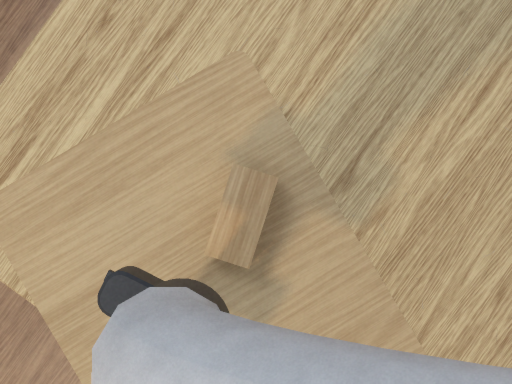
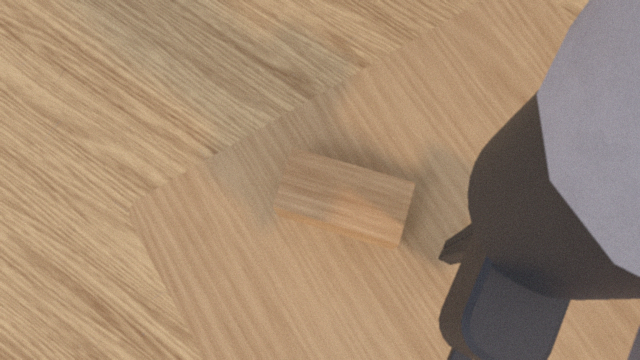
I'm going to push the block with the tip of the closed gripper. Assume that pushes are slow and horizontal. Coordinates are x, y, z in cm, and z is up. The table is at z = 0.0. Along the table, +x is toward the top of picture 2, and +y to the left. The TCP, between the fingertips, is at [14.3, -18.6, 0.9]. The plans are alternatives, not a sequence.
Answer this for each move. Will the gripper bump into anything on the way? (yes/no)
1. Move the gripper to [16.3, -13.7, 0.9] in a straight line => yes
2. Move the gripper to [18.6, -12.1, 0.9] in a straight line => yes
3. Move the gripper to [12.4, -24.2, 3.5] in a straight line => no
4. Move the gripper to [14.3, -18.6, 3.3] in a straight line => no
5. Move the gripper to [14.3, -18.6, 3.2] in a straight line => no
